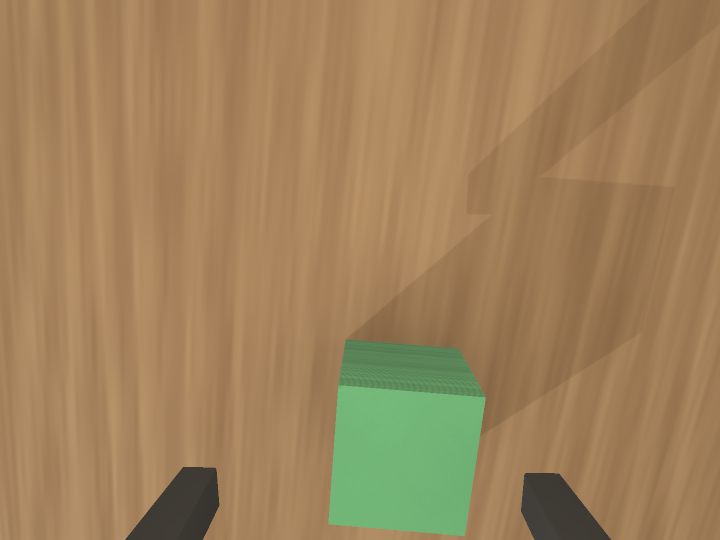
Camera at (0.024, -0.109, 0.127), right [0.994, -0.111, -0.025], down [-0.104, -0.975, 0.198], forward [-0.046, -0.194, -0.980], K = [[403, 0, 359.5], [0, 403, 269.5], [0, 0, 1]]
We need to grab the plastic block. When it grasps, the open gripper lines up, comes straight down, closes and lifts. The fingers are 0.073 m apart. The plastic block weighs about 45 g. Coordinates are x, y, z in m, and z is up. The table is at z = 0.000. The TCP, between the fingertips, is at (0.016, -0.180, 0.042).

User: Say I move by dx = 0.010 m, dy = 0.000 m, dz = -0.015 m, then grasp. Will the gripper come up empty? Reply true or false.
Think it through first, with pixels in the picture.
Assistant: Open fingertips: (273, 445) and (538, 450)
Their height above the table: 0.027 m
Way in: clear.
The fingers overlap it by 0.005 m from their tips.
Width at the pads: 0.037 m
Once gripped, the pads press on it head-on.
Weight: about 45 g
Center of mass: (399, 428), 0.001 m horizontally from the middle of where it's gripped
The pads can hold that.
Answer: false
